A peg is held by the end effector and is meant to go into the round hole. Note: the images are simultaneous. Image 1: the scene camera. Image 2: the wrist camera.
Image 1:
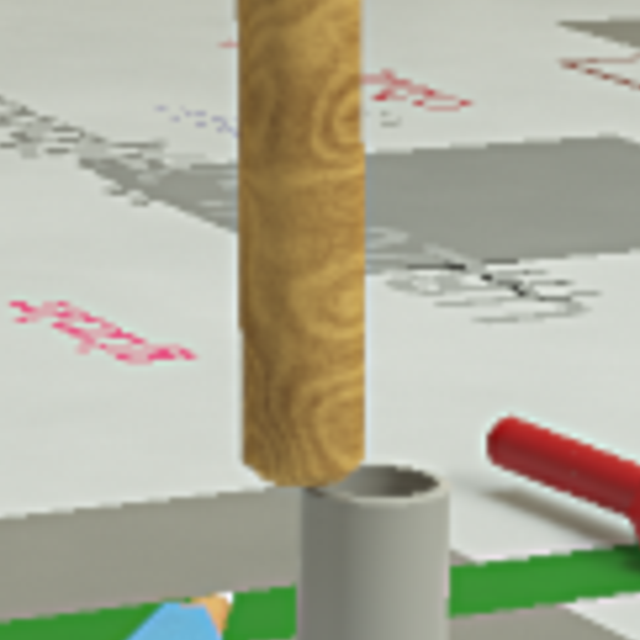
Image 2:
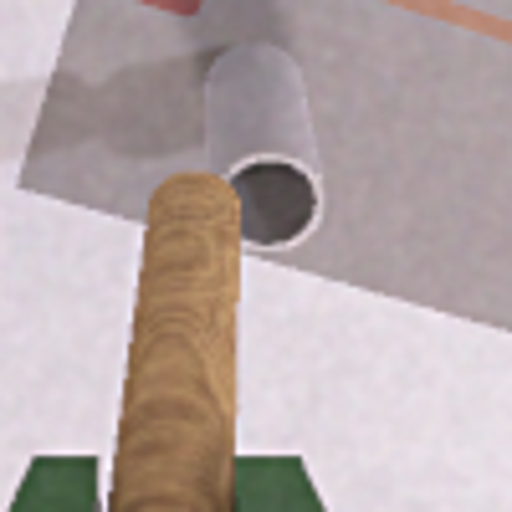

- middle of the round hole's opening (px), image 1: (375, 481)
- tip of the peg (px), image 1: (302, 474)
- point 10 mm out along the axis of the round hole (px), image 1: (378, 394)
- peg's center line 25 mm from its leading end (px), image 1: (301, 255)
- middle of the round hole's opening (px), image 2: (268, 203)
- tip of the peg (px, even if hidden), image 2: (194, 206)
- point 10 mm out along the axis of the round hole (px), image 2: (272, 234)
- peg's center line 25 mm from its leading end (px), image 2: (188, 290)
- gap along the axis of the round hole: 3 mm
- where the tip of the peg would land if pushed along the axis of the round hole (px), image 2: (194, 198)
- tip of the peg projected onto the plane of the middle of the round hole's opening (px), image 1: (302, 496)
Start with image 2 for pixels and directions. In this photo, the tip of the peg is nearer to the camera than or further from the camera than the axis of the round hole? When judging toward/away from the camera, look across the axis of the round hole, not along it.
nearer
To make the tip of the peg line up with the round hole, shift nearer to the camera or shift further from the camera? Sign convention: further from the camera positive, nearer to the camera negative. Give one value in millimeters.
2
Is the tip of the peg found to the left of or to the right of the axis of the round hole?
left
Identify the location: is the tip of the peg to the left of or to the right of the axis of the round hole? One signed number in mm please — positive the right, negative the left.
-11
